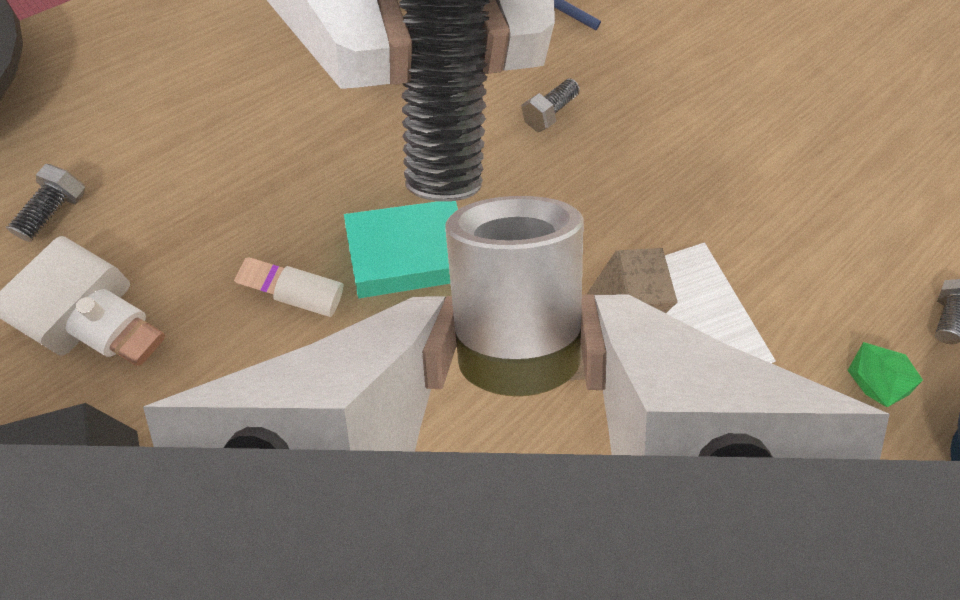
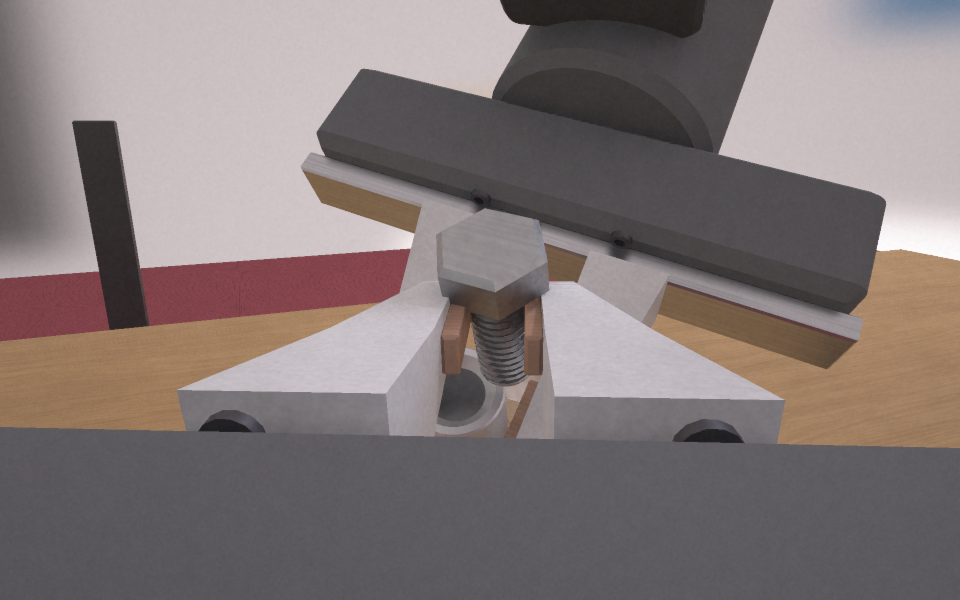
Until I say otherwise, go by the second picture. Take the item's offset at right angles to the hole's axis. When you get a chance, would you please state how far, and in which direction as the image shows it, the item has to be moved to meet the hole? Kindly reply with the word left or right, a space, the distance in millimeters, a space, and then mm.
left 9.9 mm

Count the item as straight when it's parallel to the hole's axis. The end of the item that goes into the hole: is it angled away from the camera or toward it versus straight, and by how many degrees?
Toward the camera, 7°

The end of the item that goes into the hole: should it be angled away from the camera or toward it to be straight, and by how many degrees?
Away from the camera, 7°

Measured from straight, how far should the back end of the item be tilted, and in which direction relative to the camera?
7°, toward the camera

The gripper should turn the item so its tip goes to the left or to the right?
So the tip goes to the left.

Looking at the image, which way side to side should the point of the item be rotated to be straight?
Left
